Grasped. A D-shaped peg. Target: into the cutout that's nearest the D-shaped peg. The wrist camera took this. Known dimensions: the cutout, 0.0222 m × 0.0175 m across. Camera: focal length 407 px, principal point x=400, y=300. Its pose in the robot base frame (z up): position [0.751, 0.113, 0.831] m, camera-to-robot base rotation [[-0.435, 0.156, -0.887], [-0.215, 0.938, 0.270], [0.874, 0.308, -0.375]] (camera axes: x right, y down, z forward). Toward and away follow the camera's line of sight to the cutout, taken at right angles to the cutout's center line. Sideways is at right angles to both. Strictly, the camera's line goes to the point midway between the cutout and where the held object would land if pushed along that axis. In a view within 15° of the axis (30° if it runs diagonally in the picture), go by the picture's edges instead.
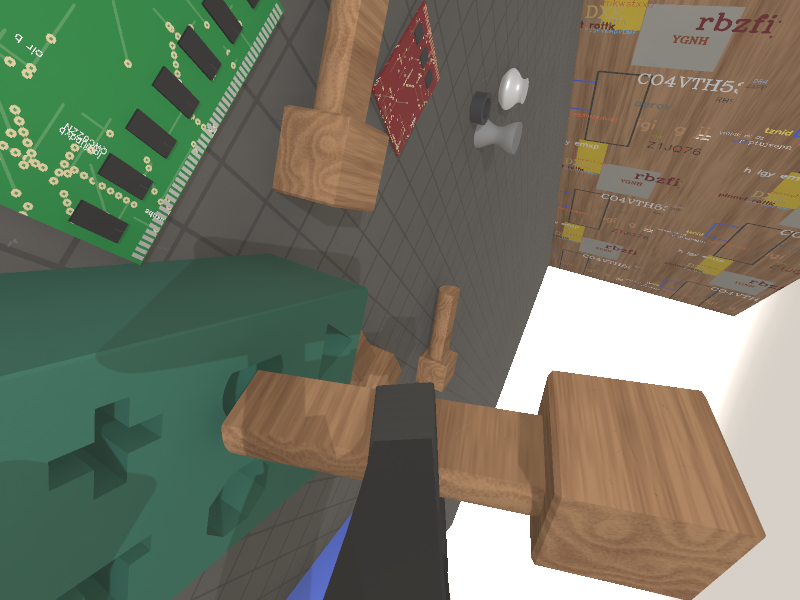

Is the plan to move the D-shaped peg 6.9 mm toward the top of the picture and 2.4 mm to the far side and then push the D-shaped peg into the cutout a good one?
Not yet. Tilt the D-shaped peg's back end 15 degrees toward the bottom of the picture and 4 degrees to the near side, pivoting on its tip. Roll it 26 degrees clockwise, as seen from its back end. Then make that move, and push it straight in.
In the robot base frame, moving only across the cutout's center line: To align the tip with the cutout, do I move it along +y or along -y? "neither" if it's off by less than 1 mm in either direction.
-y
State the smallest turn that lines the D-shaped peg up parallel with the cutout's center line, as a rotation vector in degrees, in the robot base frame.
[-9, 13, 0]
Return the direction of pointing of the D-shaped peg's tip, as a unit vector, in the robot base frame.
[0.22, 0.16, -0.96]
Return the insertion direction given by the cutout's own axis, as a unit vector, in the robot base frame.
[0.00, 0.00, -1.00]
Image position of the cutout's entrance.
x=255, y=383
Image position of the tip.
x=247, y=410
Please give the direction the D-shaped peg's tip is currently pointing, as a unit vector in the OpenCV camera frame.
[-0.97, -0.11, 0.21]
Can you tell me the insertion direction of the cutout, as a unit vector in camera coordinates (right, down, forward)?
[-0.87, -0.31, 0.38]
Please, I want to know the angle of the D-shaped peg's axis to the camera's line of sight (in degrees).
61 degrees
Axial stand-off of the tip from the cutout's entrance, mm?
4.3 mm
